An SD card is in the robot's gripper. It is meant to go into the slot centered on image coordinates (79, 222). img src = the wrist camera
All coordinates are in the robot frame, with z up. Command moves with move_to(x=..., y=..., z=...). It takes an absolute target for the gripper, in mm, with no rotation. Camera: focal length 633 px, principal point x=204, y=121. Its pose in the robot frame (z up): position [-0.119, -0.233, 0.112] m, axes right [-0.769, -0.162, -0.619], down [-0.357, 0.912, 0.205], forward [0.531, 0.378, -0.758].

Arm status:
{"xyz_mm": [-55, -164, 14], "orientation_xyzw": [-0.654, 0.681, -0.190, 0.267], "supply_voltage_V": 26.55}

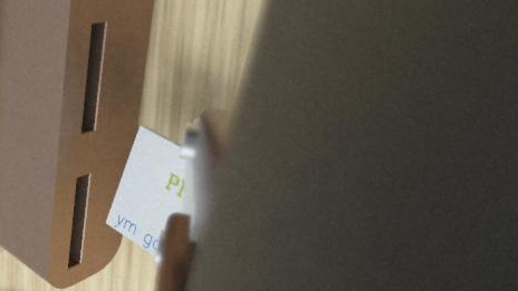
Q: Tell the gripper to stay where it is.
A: move_to(x=-55, y=-164, z=14)
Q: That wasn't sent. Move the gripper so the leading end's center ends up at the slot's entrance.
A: move_to(x=-44, y=-146, z=16)
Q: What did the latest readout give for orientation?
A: [-0.654, 0.681, -0.190, 0.267]
